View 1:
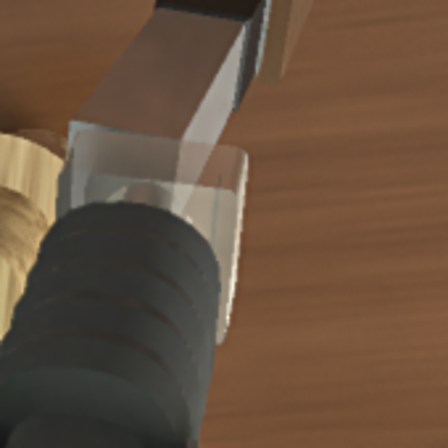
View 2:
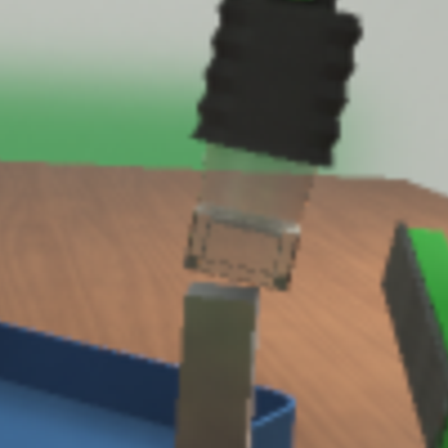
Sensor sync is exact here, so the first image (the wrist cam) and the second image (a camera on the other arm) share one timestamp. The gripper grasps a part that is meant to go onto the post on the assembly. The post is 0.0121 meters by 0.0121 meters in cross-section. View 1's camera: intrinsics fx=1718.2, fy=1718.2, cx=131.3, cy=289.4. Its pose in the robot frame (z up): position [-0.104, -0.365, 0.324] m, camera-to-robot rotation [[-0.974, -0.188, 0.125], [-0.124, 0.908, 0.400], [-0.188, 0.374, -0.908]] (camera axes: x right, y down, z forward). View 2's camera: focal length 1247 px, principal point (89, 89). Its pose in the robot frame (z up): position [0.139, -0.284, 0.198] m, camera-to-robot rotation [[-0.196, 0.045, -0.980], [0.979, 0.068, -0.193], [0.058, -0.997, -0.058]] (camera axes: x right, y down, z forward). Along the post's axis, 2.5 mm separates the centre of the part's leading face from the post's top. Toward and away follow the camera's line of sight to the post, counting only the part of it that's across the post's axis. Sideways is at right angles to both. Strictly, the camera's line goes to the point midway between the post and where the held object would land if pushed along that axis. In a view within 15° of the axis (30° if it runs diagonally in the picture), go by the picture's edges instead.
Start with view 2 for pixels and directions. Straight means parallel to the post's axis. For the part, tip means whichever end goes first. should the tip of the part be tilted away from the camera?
yes
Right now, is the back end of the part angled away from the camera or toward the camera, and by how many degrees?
Away from the camera, 3 degrees
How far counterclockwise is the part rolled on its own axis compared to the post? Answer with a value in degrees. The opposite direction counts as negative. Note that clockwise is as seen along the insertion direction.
2
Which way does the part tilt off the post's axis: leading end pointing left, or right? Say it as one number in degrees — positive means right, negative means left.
-8
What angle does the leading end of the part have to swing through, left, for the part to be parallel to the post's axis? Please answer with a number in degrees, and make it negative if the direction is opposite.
-8
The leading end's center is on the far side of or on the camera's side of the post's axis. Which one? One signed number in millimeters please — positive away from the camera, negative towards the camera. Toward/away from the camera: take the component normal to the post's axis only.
5
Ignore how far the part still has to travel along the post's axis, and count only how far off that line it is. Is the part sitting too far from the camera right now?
Yes
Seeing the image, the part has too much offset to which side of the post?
The right
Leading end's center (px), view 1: (155, 213)
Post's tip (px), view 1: (118, 183)
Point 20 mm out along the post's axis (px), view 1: (78, 248)
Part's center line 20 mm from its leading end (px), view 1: (127, 309)
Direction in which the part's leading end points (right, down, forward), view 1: [0.15, -0.50, 0.85]
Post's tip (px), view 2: (223, 291)
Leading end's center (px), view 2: (236, 272)
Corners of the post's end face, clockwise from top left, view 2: (192, 281), (260, 287), (256, 302), (184, 294)
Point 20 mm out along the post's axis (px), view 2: (230, 177)
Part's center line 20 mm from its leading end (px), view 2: (259, 162)
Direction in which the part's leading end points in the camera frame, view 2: [-0.20, 0.98, 0.03]
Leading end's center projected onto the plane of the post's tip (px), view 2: (235, 286)
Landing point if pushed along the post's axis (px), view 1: (160, 206)
